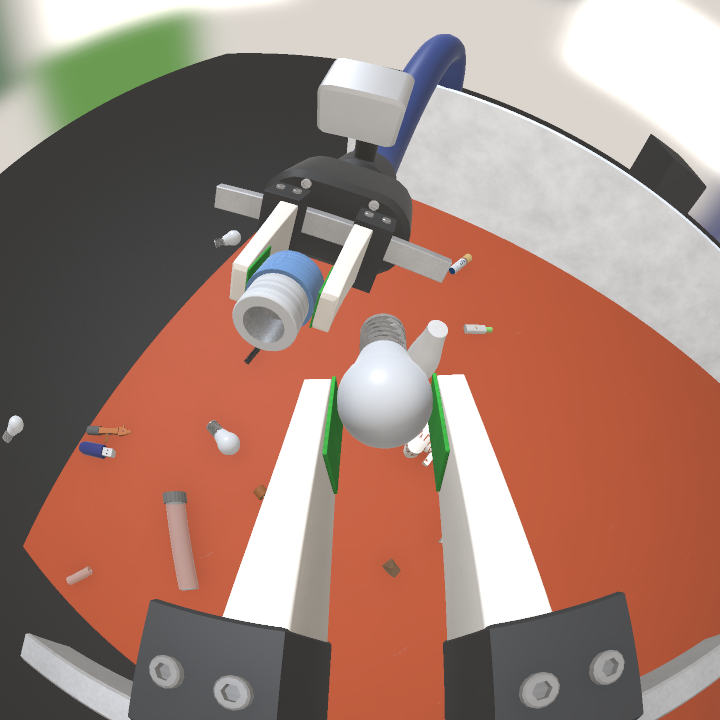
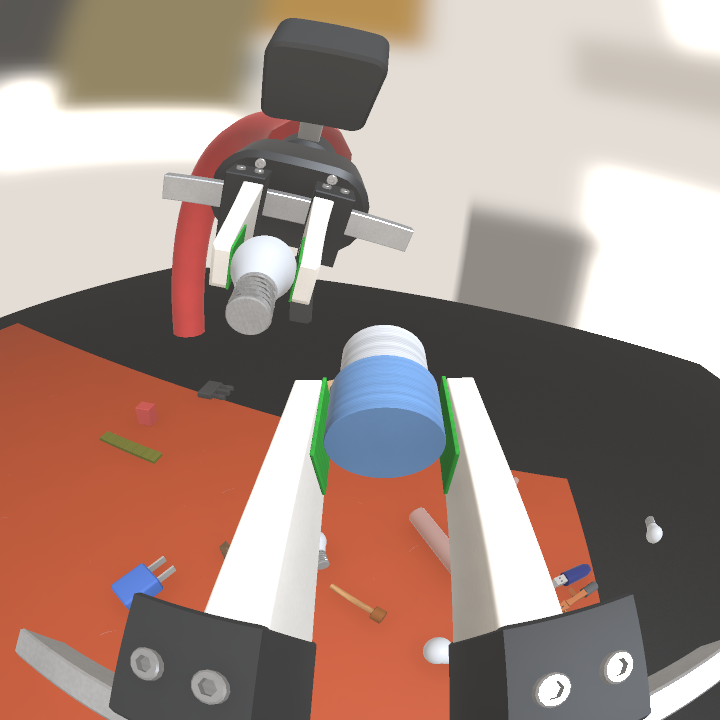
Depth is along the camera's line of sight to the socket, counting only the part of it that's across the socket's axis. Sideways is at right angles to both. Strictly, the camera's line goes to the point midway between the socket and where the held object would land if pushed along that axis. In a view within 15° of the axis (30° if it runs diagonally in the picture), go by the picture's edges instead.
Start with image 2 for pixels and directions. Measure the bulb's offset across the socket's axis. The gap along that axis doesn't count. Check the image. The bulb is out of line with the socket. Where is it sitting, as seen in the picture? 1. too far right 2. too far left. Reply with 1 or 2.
2
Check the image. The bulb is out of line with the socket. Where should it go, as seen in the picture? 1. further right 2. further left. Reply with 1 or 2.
1
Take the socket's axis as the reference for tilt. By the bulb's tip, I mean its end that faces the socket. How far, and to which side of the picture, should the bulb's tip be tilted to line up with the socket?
7° to the left
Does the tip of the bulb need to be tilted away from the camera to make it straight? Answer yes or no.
no
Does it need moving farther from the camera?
Yes.
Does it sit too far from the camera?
No.
